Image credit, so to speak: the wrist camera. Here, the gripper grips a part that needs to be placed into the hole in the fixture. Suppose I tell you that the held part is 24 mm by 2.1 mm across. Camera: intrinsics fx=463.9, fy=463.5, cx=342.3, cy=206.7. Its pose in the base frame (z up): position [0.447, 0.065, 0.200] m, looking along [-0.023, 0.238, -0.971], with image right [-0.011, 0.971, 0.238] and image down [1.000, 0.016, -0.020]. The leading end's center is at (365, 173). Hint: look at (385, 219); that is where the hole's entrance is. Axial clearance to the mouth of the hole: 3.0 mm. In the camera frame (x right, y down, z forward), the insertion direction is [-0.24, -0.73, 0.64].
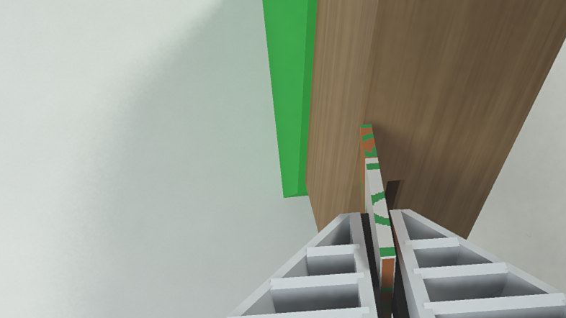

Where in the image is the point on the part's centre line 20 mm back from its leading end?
(376, 248)
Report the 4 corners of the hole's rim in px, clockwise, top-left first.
(388, 183), (401, 182), (382, 249), (371, 250)
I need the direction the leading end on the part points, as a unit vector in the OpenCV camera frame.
[-0.06, -0.69, 0.72]
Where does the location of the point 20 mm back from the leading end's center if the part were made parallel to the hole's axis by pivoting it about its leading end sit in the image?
(396, 251)
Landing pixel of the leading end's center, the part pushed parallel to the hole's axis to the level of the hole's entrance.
(361, 163)
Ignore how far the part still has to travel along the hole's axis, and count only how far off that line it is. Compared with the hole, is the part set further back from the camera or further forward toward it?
Further forward
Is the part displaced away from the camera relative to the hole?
No
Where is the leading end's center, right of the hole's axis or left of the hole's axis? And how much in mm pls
Left, 0.4 mm
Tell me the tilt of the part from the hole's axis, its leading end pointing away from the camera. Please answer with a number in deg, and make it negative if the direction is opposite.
8
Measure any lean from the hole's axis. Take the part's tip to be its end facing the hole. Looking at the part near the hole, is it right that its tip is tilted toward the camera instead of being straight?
No
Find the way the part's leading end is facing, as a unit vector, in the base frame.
[-0.71, 0.10, -0.70]
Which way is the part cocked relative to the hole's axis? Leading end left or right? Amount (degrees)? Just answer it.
Right, 8 degrees
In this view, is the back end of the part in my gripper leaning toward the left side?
Yes
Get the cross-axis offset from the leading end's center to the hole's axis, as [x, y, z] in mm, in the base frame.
[11.5, 10.2, -14.3]
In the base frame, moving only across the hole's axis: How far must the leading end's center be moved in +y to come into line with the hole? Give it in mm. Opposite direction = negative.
10.2
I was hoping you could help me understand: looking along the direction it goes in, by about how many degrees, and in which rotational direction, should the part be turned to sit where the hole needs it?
8° clockwise
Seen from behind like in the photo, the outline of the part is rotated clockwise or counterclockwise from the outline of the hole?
counterclockwise
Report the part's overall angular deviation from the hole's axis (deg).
11 degrees
